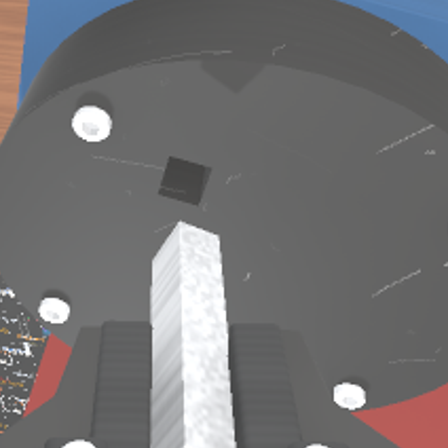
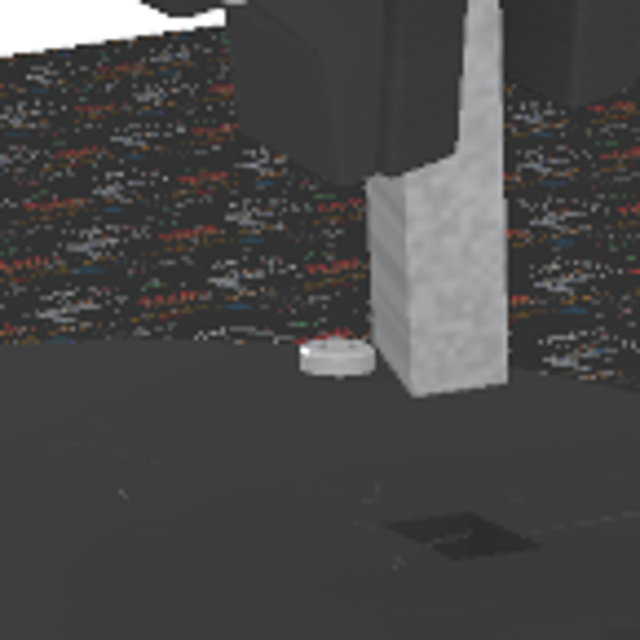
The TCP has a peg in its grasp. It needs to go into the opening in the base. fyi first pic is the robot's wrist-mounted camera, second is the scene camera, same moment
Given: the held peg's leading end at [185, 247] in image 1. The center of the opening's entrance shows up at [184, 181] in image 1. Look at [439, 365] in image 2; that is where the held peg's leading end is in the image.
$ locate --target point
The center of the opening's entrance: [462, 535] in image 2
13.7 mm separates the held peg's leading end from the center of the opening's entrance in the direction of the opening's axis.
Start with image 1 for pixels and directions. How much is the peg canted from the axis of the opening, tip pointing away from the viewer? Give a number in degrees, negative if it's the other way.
8
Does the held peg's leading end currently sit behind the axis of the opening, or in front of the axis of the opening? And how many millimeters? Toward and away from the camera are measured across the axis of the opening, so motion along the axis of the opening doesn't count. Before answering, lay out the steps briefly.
Image 1: tip at [185, 247], opening at [184, 181]
Image 2: tip at [439, 365], opening at [462, 535]
Let g be the gap along the axis, d the offset away from image 1's camera, and s the offset to the right in image 1
s ≈ 2.2 mm
In image 1 it looks 10.3 mm out along the axis: 0.75 g + 0.67 d - 0.01 s = 10.3
In image 2 it looks 12.8 mm out along the axis: 0.96 g + 0.22 d - 0.17 s = 12.8
Solving: g = 13.7 mm, d = 0.1 mm
=> 0.1 mm behind
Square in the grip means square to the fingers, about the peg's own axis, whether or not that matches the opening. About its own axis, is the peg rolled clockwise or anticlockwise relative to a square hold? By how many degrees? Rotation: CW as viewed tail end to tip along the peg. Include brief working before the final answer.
Across its tip, its midline runs from [165, 239] to [204, 254]
Square in the fingers, that would run from [163, 246] to [206, 247]
So it's rolled about 25° clockwise
=> 25° clockwise
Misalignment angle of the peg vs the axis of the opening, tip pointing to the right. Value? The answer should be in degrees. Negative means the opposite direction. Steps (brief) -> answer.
Tip at [185, 247]
30 mm back along its center line: [190, 425]
If it were straight, that would be at [150, 436]
The difference has a component of 36.6 px to the right
At about 7.79 px/mm, that's 36.6 / 7.79 = 4.7 mm
Its tail end leans asin(4.7 / 30) = 9° that way, so its tip points to the left
=> -9
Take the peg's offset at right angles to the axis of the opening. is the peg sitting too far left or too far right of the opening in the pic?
too far right
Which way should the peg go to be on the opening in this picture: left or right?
left
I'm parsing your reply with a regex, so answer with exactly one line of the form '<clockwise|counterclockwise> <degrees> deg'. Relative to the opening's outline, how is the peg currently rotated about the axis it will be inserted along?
clockwise 14 deg
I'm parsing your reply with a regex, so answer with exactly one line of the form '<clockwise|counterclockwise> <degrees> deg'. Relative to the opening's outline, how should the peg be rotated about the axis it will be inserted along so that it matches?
counterclockwise 14 deg
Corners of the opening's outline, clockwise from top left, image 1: [169, 155], [212, 168], [198, 206], [157, 194]
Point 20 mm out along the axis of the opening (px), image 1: [165, 276]
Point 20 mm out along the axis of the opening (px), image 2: [467, 282]
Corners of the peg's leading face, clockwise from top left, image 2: [373, 346], [466, 332], [508, 385], [412, 400]
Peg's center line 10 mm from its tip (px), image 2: [436, 245]
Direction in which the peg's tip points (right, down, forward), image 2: [0.14, 0.91, 0.40]
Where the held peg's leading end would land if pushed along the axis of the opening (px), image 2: [436, 539]
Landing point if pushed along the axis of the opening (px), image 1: [196, 184]
